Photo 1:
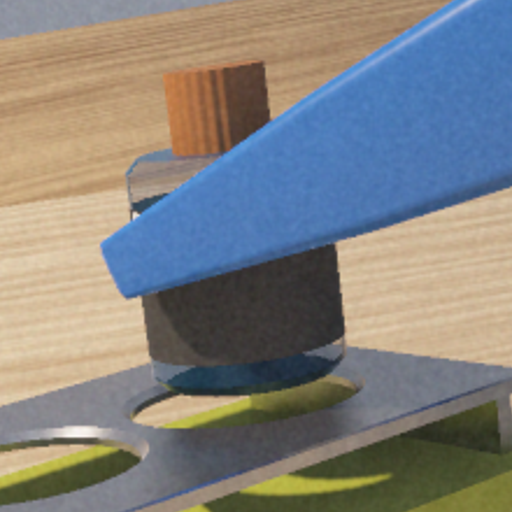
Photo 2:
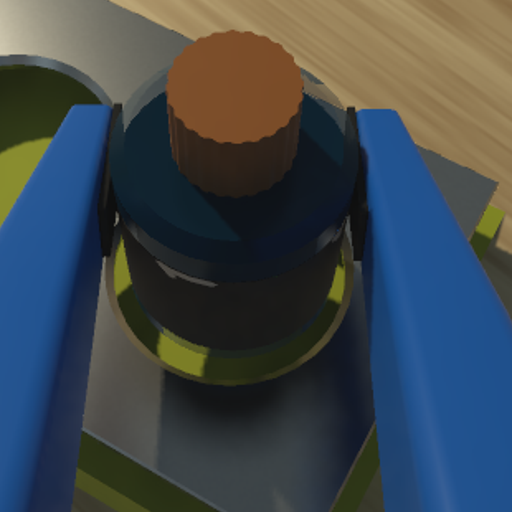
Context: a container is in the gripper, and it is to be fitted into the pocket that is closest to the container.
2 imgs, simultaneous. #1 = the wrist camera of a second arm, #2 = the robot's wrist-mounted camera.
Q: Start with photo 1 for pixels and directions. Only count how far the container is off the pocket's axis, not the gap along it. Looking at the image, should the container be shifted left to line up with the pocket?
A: Yes
